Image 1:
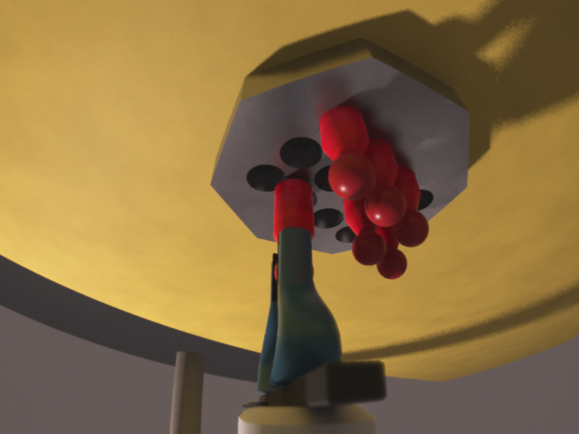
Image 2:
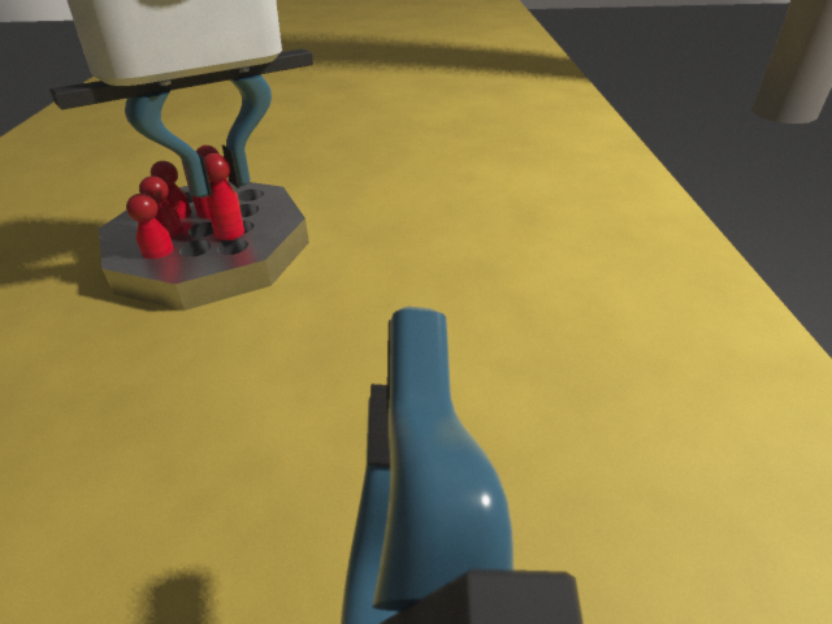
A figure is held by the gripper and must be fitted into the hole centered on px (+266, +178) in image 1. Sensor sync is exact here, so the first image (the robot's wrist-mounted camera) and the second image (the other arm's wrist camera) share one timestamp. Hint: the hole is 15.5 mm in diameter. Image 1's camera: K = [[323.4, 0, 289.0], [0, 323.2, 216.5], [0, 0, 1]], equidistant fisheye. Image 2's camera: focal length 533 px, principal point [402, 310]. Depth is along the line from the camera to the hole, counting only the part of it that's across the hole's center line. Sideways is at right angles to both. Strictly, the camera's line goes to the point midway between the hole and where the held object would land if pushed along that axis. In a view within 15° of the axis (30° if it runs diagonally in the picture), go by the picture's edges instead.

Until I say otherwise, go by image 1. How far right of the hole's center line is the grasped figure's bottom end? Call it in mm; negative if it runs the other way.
11

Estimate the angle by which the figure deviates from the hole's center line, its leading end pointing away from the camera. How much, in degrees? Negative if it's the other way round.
-2

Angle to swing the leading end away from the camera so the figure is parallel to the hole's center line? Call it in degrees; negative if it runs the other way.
2

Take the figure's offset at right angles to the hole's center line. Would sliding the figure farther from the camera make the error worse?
Yes

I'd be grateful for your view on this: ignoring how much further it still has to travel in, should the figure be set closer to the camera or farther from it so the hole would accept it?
closer

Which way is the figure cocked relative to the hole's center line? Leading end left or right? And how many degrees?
0°
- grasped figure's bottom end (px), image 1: [293, 189]
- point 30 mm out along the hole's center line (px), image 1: [262, 244]
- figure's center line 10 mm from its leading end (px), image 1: [293, 210]
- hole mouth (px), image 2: [232, 246]
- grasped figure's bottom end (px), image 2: [229, 233]
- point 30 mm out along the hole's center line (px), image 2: [218, 192]
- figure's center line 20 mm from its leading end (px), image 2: [222, 198]
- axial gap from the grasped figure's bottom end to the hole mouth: 1 mm
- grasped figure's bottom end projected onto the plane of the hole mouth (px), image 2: [230, 234]
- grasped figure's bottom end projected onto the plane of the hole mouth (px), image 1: [293, 188]
